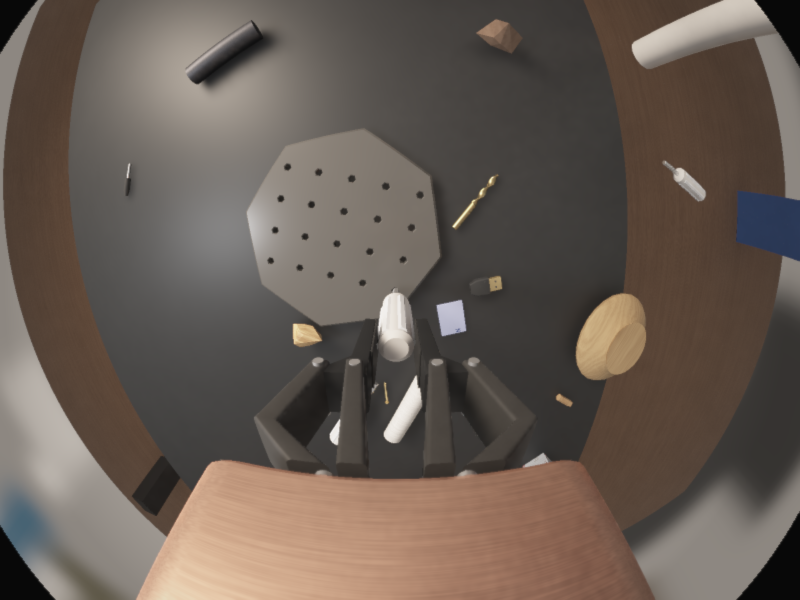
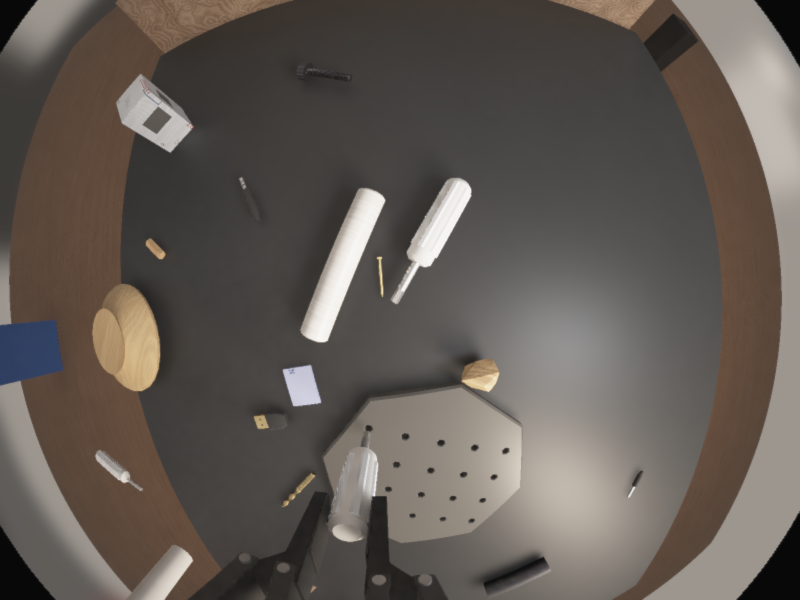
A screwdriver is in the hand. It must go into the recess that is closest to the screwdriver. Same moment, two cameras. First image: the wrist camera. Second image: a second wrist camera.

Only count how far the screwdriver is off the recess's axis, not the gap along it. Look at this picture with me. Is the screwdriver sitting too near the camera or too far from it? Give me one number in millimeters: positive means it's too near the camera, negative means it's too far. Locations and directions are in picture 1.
+1.8 mm
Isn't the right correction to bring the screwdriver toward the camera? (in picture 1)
No
